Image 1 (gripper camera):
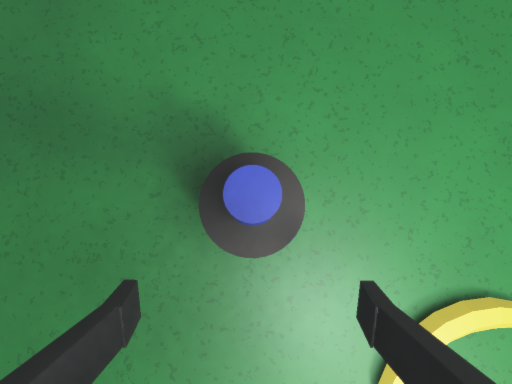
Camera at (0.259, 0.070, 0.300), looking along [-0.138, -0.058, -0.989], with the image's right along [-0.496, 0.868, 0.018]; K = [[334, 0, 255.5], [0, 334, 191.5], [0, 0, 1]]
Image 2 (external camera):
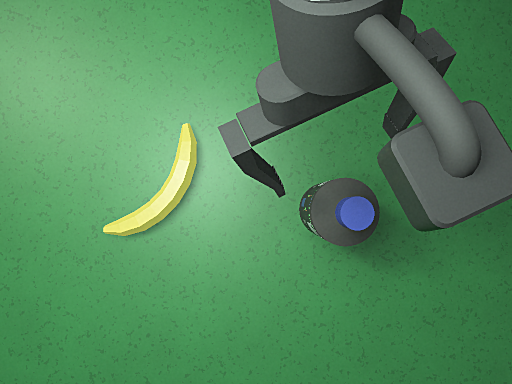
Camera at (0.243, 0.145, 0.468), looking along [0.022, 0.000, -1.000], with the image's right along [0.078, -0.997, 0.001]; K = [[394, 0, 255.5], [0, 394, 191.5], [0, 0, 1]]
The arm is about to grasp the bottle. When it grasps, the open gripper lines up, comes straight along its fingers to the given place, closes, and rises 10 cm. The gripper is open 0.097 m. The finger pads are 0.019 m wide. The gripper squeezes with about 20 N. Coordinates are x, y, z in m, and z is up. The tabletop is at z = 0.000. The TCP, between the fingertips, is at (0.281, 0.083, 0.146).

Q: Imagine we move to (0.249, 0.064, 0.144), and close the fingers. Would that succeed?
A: No.

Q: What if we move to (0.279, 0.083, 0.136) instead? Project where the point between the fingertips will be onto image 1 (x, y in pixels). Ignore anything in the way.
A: (251, 292)

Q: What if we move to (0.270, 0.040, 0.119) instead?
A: (191, 231)

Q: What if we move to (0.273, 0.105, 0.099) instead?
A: (289, 292)

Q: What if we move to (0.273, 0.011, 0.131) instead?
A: (134, 207)

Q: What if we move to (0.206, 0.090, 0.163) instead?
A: (353, 156)

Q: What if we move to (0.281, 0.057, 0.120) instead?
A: (207, 265)

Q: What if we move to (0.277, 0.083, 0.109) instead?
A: (253, 281)

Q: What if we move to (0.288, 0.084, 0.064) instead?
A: (246, 288)
